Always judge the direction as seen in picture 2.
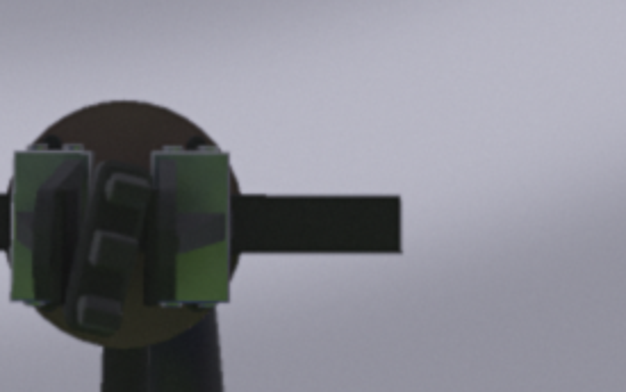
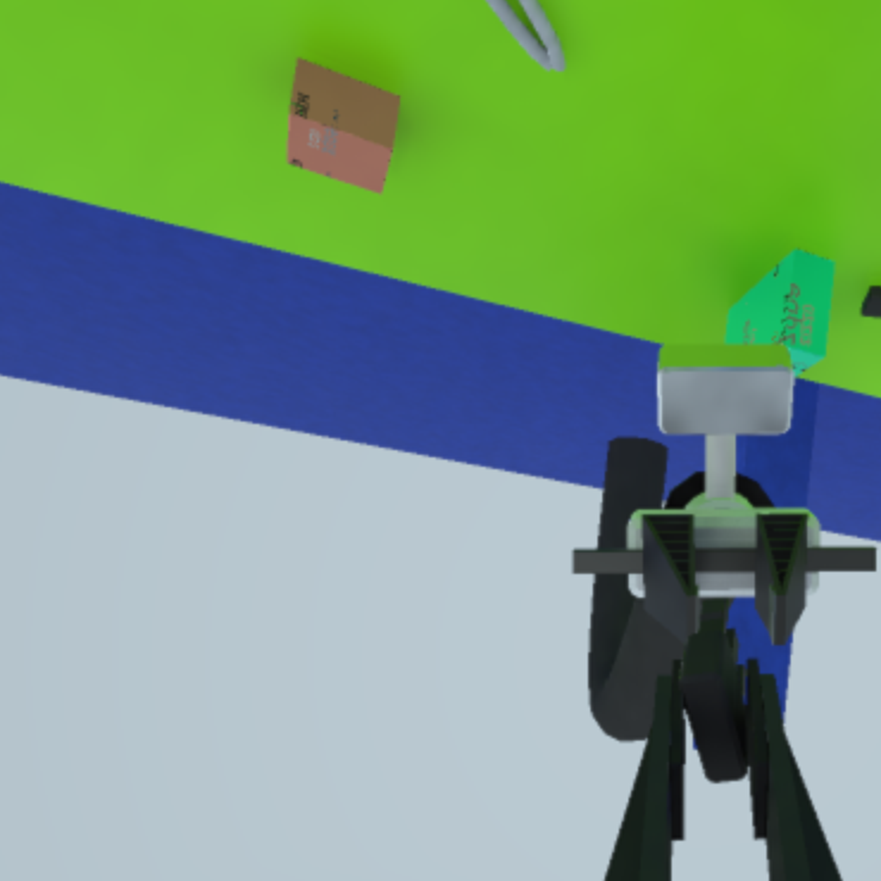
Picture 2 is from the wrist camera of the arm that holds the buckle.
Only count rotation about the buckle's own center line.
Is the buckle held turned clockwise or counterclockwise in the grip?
counterclockwise
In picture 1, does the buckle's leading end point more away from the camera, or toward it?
toward
